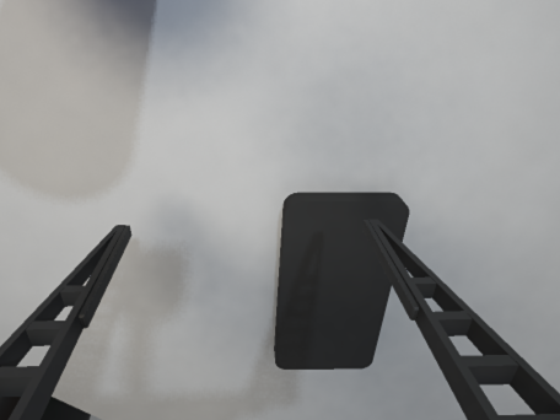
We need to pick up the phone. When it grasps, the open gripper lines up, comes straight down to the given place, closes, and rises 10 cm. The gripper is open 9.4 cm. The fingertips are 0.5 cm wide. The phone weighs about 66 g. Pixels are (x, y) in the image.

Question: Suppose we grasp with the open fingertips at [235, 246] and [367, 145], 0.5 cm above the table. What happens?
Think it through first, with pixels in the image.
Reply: Way in: clear.
The fingers overlap it by 0.3 cm from their tips.
They only catch its edge, so the first finger pushes it aside.
Answer: A finger catches its edge, and pushes it aside.
